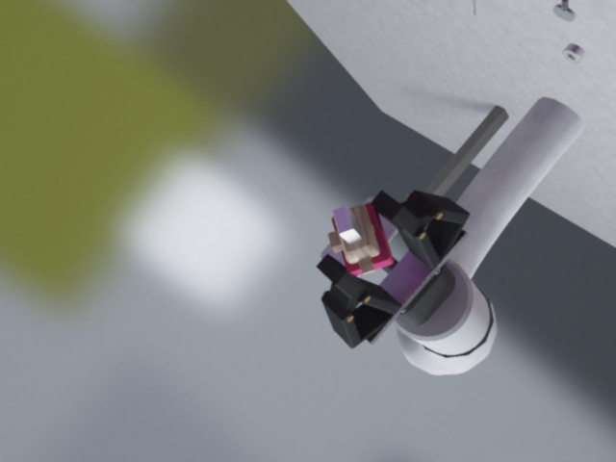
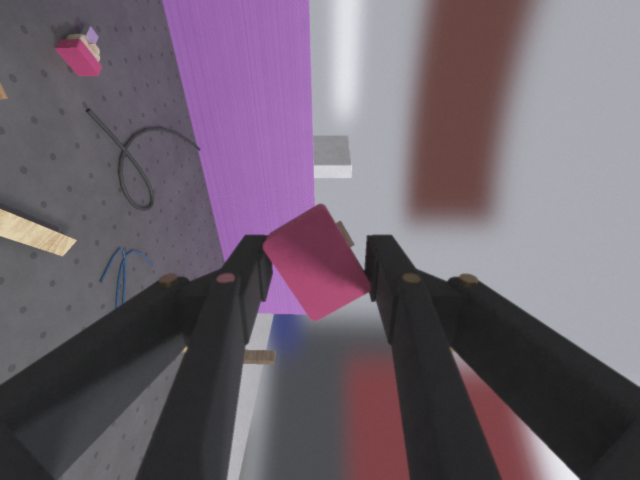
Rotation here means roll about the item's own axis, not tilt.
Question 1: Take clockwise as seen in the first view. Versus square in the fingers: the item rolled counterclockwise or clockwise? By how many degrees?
Clockwise, 31°
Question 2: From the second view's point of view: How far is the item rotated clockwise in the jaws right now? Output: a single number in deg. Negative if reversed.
-31
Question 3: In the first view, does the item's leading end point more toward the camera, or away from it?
Toward
